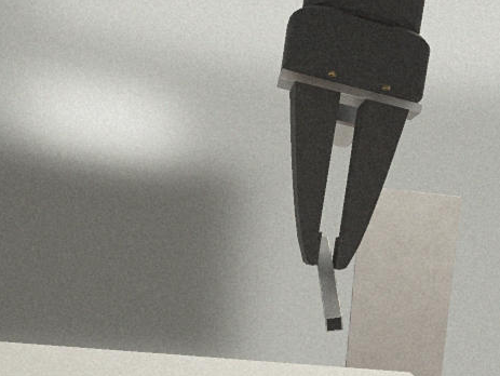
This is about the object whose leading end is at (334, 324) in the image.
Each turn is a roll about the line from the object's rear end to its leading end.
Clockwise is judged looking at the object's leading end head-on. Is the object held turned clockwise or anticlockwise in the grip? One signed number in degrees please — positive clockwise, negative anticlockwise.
-18

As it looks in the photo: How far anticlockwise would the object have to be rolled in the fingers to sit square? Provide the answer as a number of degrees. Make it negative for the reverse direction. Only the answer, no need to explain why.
-18

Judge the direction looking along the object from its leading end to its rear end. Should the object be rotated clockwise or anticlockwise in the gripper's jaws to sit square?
clockwise

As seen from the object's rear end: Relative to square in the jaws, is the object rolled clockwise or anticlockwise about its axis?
clockwise
